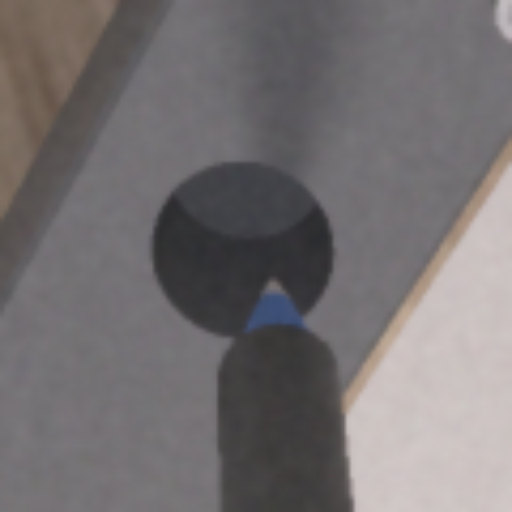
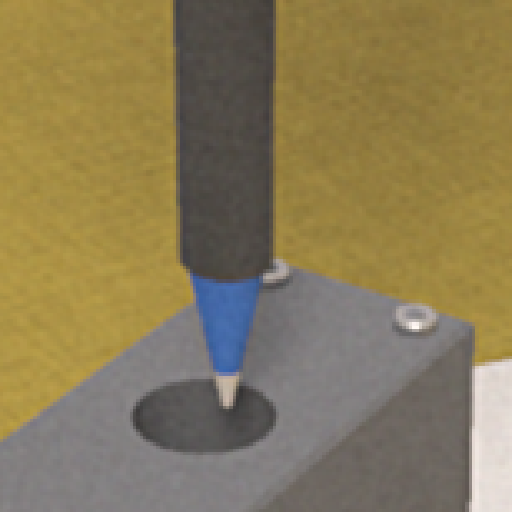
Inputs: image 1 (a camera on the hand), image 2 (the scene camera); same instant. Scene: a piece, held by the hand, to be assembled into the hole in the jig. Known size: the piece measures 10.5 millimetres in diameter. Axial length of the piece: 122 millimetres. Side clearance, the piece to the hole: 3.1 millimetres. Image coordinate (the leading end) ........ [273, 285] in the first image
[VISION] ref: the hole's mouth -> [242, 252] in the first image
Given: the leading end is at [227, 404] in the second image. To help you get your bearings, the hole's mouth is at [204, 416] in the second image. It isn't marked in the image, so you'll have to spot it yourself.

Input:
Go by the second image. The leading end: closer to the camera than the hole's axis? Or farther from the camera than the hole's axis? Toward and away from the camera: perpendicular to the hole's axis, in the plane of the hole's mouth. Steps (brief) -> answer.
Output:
The second image: leading end at [227, 404], hole at [204, 416]
The first image: leading end at [273, 285], hole at [242, 252]
Let g be the gap along the axis, d the offset away from the second image's camera, and s the offset to the right in the second image
s ≈ 2.6 mm
In the second image it looks 1.3 mm out along the axis: 0.85 g + 0.53 d = 1.3
In the first image it looks 2.7 mm out along the axis: 0.36 g - 0.93 d - 0.13 s = 2.7
Solving: g = 2.9 mm, d = -2.2 mm
=> closer
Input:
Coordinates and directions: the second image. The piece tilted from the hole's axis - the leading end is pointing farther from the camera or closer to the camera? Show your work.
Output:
If it were straight, the piece would be seen about 59° from end-on
It's seen about 56° from end-on
Its rear end leans 59 - 56 = 3° closer to the camera, so its leading end points farther from the camera
=> farther
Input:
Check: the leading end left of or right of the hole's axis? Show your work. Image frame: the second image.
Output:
Leading end at [227, 404], hole at [204, 416]
Gap along the axis ≈ 2.9 mm
Pushed straight in, it lands at [228, 425]
Its miss has a component of 23.1 px right
Scale that way ≈ 8.74 px/mm
Offset = 23.1 / 8.74 = 2.6 mm
=> right
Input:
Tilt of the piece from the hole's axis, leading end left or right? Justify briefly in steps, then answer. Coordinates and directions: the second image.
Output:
Leading end at [227, 404]
30 mm back along its center line: [225, 171]
If it were straight, that would be at [216, 166]
The difference has a component of 8.6 px right
At about 9.38 px/mm, that's 8.6 / 9.38 = 0.9 mm
Its rear end leans asin(0.9 / 30) = 2° that way, so its leading end points left
=> left
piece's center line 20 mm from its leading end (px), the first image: [279, 384]
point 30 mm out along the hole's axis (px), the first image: [236, 388]
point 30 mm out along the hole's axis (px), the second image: [192, 181]
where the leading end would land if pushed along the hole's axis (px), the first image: [273, 273]
